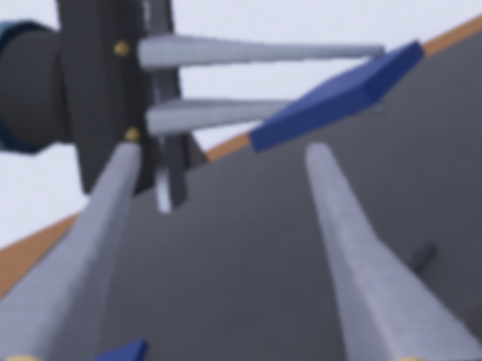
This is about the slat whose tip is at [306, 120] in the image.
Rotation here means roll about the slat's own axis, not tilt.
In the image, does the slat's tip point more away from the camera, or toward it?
Toward

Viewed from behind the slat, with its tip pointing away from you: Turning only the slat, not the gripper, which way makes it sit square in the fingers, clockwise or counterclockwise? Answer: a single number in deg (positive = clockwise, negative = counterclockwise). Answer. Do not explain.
-21
